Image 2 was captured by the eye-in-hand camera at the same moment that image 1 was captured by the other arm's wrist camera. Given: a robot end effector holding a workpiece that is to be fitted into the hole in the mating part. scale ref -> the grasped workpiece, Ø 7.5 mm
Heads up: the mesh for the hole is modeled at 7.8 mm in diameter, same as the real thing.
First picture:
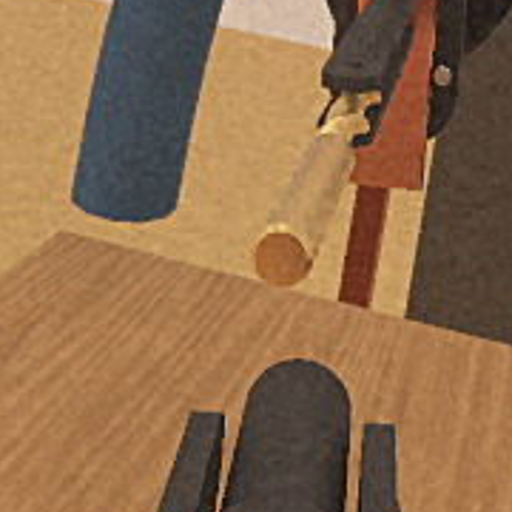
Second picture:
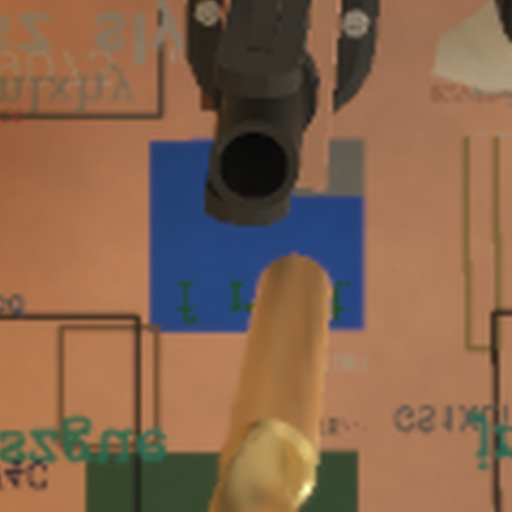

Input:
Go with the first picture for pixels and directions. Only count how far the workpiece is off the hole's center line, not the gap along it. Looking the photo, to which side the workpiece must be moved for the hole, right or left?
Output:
Right
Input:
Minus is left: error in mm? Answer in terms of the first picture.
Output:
-4.8 mm
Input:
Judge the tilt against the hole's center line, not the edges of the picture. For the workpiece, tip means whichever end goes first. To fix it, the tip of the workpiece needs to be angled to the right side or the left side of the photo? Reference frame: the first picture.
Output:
It needs to be angled to the right side.
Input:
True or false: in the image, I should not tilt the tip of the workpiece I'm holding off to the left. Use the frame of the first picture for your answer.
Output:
True
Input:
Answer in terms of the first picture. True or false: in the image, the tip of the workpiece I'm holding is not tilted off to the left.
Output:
False
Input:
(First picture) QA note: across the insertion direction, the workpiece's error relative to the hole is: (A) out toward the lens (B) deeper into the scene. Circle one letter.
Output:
A
